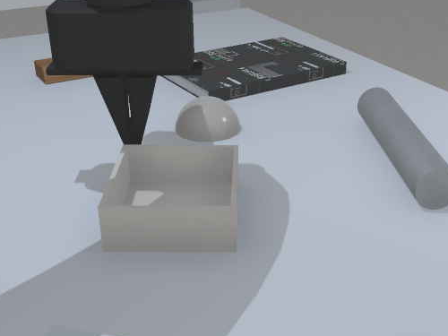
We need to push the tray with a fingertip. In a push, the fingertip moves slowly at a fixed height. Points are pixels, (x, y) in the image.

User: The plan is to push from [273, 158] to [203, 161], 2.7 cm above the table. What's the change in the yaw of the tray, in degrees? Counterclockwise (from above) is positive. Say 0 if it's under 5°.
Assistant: 21
